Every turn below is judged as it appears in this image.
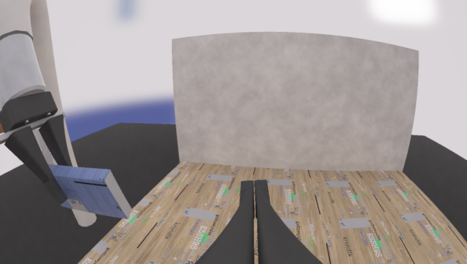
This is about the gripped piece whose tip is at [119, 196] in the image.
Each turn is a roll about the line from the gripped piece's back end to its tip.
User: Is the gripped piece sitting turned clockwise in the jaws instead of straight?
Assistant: No

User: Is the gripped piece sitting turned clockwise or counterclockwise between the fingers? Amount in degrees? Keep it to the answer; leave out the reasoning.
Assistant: Counterclockwise, 18 degrees
